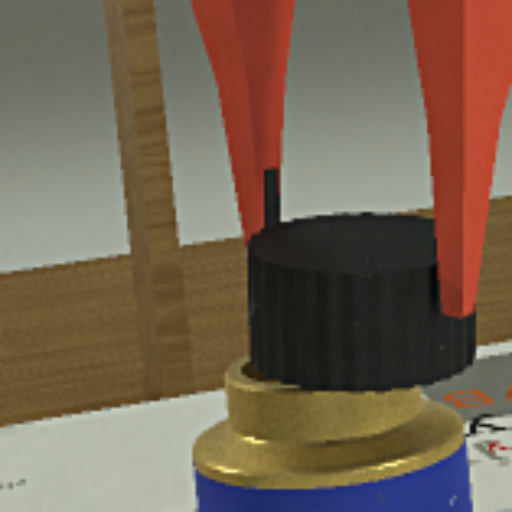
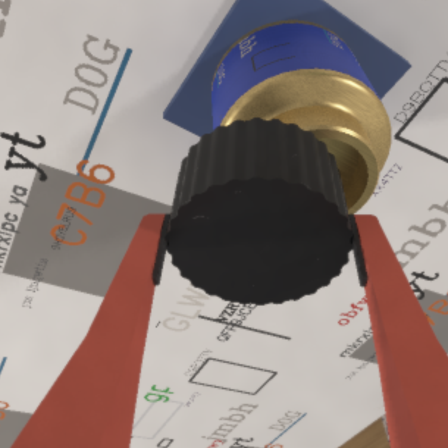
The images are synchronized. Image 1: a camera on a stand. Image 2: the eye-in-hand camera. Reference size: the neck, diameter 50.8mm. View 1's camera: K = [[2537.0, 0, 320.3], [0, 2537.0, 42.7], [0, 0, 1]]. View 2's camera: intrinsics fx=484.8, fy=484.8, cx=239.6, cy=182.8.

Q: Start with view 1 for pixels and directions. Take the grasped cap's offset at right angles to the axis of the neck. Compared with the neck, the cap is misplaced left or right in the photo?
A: Right
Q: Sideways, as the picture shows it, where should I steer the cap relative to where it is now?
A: Further left
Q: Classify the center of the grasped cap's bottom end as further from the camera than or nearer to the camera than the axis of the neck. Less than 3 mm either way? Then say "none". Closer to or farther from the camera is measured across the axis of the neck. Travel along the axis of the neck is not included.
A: nearer
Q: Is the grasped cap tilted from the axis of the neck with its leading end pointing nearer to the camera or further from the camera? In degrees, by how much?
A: 4° further
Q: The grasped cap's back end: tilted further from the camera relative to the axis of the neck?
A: no
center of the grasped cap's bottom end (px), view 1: [362, 356]
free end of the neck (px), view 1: [320, 362]
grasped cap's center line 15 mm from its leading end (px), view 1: [361, 298]
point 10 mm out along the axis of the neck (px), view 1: [316, 324]
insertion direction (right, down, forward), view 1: [0.10, 0.99, 0.12]
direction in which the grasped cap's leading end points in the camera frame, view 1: [0.02, 0.98, 0.19]
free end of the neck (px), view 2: [312, 184]
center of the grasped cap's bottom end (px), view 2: [258, 186]
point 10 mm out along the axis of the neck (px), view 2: [318, 202]
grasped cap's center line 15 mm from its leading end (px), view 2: [258, 215]
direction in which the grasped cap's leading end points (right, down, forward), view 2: [0.03, -0.64, 0.77]
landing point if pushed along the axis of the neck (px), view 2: [257, 177]
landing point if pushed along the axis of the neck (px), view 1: [364, 376]
